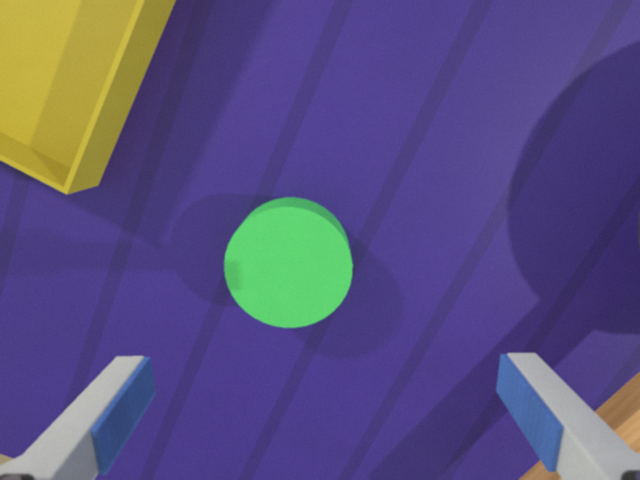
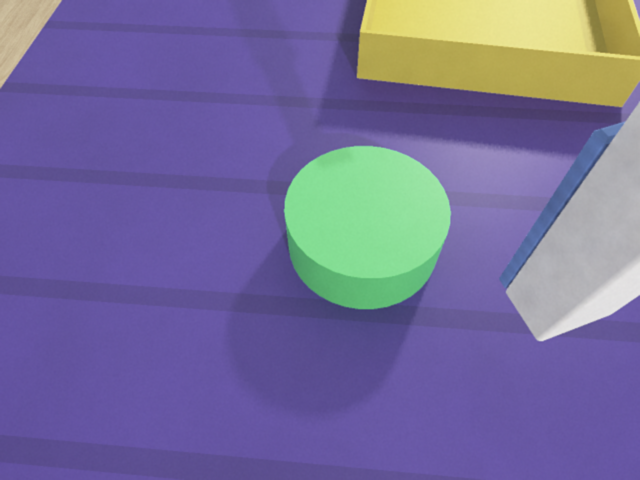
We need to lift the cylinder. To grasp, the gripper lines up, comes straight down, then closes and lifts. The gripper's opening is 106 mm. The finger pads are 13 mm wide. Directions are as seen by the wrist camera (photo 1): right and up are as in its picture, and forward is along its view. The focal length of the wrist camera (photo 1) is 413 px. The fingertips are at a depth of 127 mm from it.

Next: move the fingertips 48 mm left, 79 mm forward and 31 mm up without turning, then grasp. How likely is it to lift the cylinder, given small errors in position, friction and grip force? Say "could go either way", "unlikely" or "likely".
unlikely

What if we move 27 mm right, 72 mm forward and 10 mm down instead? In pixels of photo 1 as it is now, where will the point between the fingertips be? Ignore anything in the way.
[378, 346]

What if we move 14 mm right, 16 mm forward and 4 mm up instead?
[366, 348]
